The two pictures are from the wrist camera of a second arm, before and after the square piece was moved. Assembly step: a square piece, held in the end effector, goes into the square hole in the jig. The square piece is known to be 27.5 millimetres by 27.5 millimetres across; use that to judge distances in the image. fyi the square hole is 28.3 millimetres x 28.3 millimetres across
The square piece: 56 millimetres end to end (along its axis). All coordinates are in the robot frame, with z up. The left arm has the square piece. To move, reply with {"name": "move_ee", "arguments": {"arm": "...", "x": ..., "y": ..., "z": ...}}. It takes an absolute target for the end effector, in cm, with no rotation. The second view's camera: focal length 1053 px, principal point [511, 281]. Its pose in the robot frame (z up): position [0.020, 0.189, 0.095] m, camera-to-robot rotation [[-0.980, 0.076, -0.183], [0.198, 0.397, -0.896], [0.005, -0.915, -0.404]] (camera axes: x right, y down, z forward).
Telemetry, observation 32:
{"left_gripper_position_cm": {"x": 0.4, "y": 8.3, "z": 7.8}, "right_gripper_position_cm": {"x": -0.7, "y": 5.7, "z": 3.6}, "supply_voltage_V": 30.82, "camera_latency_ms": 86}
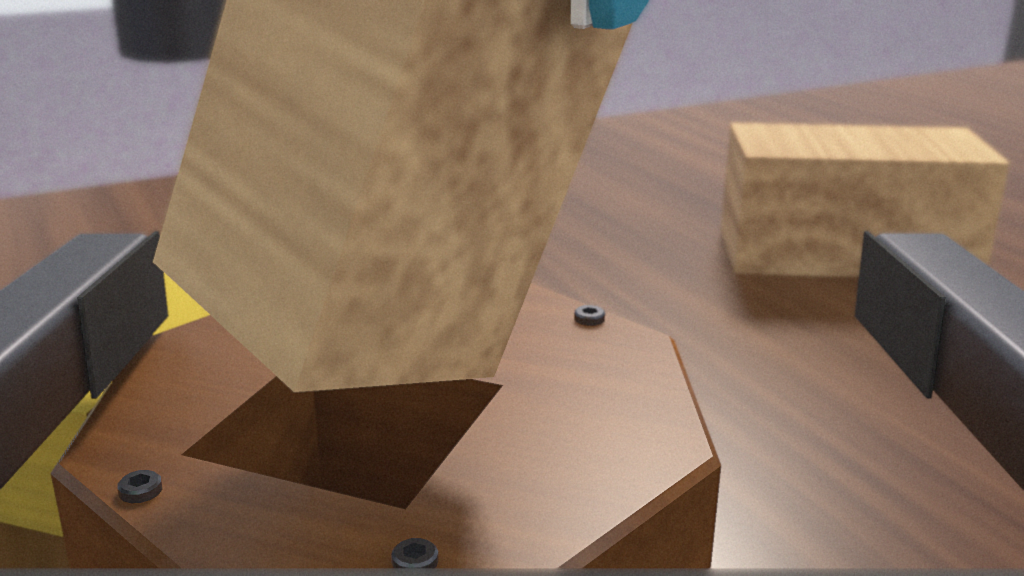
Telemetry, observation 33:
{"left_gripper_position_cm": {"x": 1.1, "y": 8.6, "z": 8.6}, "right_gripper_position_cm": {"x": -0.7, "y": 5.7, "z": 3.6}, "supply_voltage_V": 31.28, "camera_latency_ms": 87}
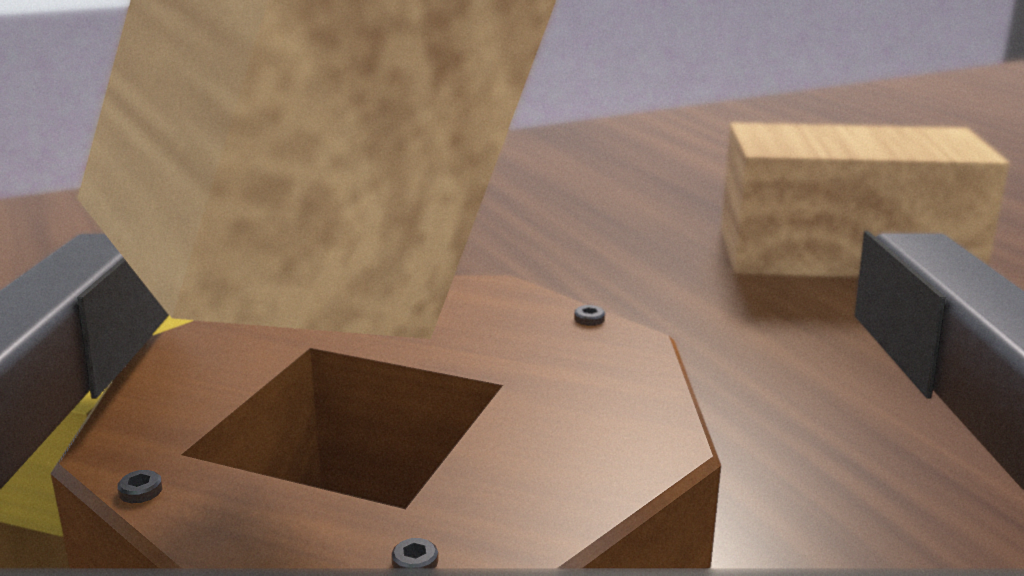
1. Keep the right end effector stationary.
{"name": "move_ee", "arguments": {"arm": "right", "x": -0.7, "y": 5.7, "z": 3.6}}
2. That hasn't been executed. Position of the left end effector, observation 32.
{"x": 0.4, "y": 8.3, "z": 7.8}
